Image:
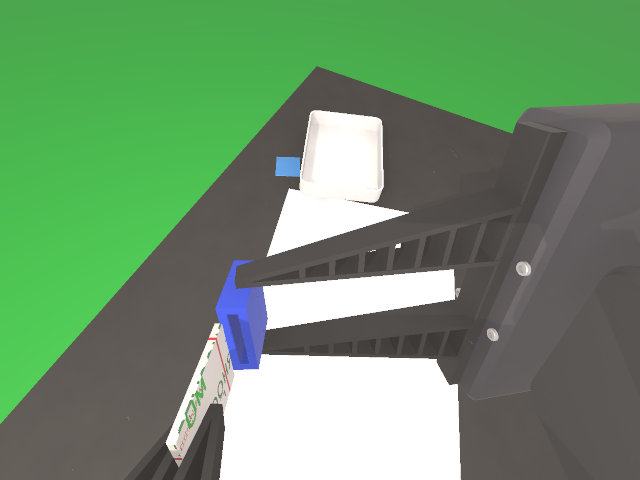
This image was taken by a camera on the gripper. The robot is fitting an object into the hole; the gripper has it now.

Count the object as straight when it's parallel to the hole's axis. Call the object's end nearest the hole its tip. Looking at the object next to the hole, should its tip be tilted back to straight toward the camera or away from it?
Its tip should be tilted back toward the camera.
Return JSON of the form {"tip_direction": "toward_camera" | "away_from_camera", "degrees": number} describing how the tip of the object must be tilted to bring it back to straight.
{"tip_direction": "toward_camera", "degrees": 2}
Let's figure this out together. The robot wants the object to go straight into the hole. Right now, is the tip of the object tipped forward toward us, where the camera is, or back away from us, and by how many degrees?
Back away from us, 2 degrees.
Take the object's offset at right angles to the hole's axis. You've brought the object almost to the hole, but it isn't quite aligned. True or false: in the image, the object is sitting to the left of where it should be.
True
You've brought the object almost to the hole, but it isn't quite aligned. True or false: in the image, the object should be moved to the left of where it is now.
False
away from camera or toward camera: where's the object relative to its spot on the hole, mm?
toward camera, 0.9 mm
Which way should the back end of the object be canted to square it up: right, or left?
It should be canted right.
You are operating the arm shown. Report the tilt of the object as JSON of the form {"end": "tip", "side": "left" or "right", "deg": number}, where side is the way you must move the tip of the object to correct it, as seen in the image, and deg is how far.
{"end": "tip", "side": "left", "deg": 2}
